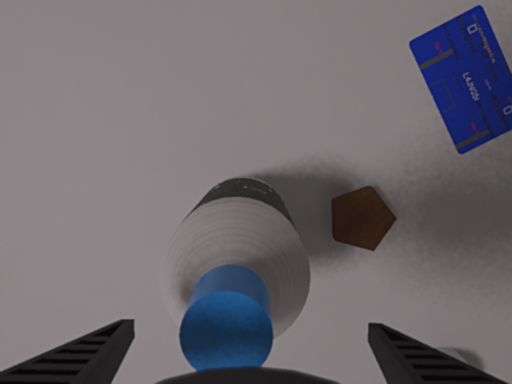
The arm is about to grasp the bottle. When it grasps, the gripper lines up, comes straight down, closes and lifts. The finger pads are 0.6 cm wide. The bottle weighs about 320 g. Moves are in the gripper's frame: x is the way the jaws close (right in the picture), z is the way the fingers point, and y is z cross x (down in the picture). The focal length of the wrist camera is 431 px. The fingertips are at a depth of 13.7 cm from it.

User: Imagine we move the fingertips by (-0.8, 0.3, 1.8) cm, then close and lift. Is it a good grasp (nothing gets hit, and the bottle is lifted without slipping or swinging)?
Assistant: Yes

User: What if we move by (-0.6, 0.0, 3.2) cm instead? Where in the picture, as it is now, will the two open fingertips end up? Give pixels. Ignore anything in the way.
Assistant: (141, 291) and (330, 294)

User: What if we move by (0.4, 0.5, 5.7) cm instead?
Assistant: (178, 283) and (342, 286)

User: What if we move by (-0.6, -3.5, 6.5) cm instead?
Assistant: (160, 193) and (322, 195)

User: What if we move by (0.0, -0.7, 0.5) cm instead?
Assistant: (138, 299) and (365, 303)

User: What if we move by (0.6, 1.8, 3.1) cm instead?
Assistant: (173, 336) and (361, 339)

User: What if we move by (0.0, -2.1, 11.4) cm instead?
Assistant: (189, 205) and (317, 208)
